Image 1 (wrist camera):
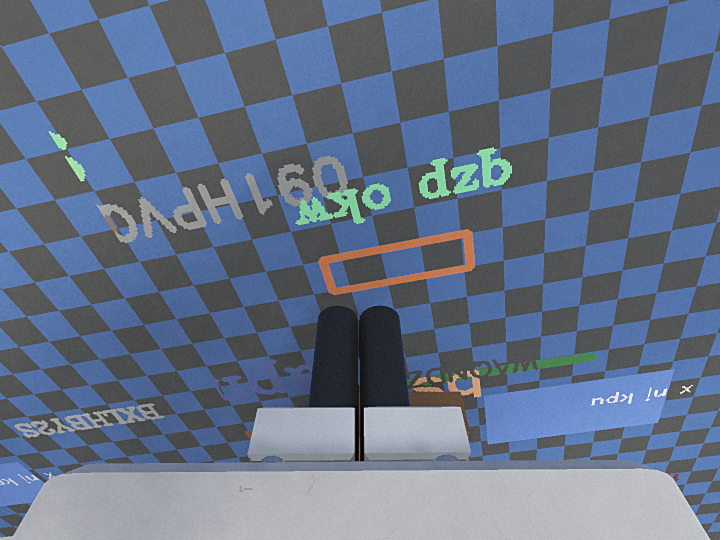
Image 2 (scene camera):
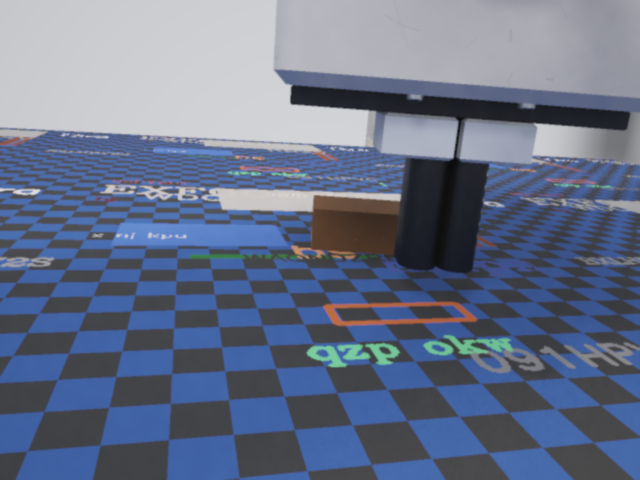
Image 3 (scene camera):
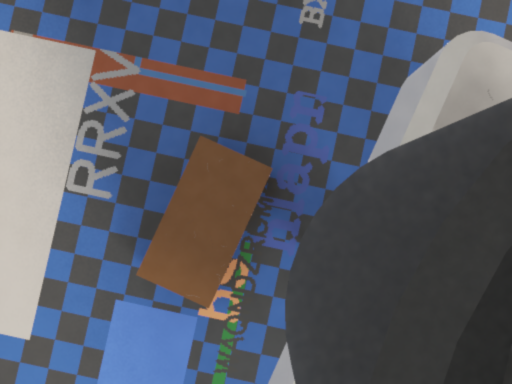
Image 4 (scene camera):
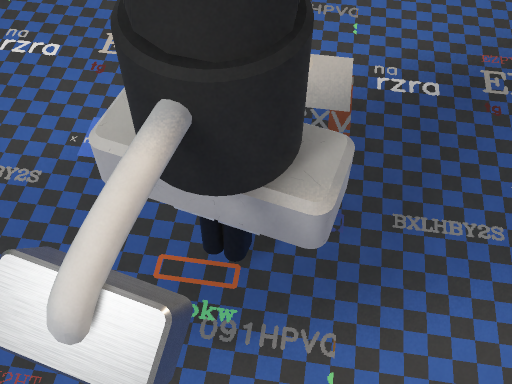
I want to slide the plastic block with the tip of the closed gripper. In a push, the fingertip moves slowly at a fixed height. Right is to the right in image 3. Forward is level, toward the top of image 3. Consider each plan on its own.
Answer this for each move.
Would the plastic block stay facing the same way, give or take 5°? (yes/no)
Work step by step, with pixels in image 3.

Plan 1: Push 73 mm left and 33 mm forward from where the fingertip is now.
Center of mass: [207, 220]
Path: [359, 260] to [186, 181]
Looking along the push, its line passes 12 mm right of the center of mass.
Pushing on the right turns it counterclockwise.
Answer: no

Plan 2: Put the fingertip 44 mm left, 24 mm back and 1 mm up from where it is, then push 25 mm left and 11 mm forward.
Center of mass: [207, 220]
Path: [253, 318] to [194, 290]
Looking along the push, its line passes 28 mm left of the center of mass.
Pushing on the left turns it clockwise.
Answer: no

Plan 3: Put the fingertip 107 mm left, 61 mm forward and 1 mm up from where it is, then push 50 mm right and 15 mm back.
Center of mass: [207, 220]
Path: [104, 115] to [224, 150]
Looking along the push, its line passes 31 mm left of the center of mass.
Pushing on the left turns it clockwise.
Answer: no

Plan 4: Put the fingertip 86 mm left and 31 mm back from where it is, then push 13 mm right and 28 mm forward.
Center of mass: [207, 220]
Path: [154, 334] to [185, 266]
The line of the push goes through the center of mass.
That leaves almost no lever to turn it.
Answer: yes

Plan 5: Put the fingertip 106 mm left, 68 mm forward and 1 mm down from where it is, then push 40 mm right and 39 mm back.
Center of mass: [207, 220]
Path: [108, 100] to [202, 191]
Looking along the push, its line passes 8 mm left of the center of mass.
Pushing on the left turns it clockwise.
Answer: no
